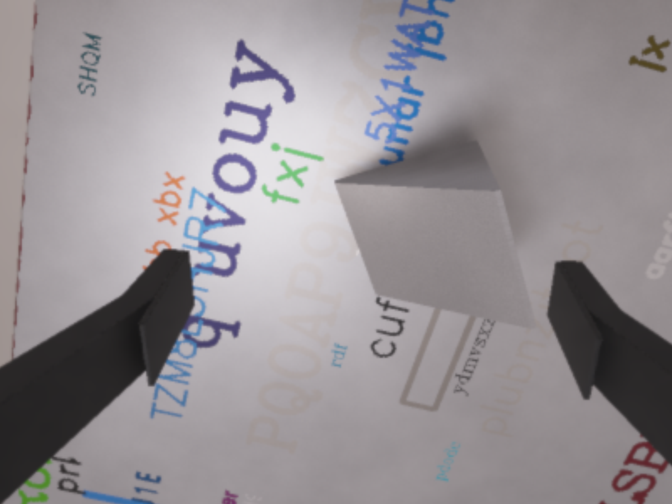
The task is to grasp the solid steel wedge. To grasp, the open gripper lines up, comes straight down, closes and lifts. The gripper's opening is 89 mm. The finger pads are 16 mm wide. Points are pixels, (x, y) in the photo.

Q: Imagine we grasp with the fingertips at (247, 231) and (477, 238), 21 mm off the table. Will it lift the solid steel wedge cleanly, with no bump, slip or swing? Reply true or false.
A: false
